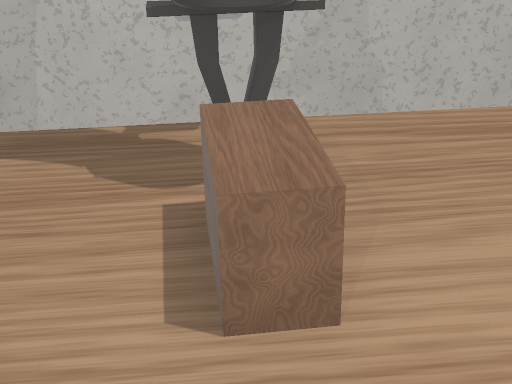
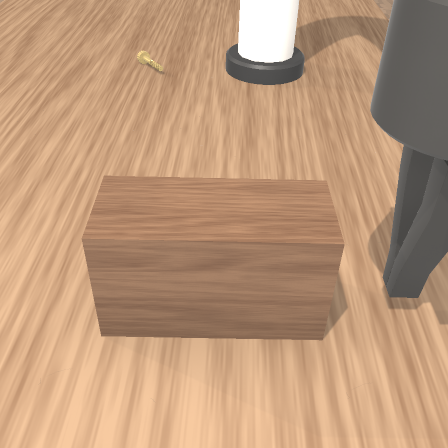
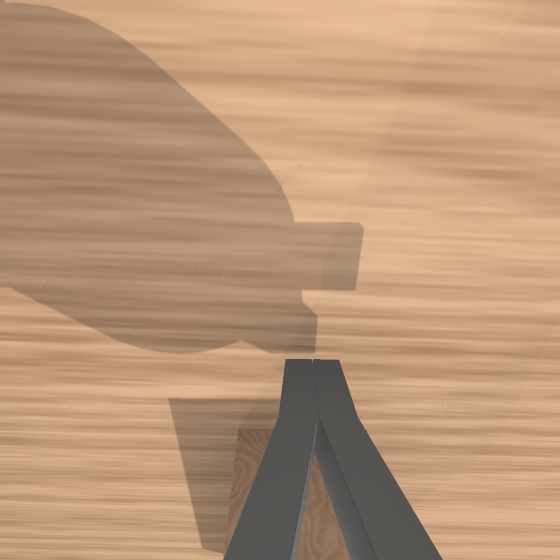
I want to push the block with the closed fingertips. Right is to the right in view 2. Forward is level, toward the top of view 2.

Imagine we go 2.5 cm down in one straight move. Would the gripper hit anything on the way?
Yes
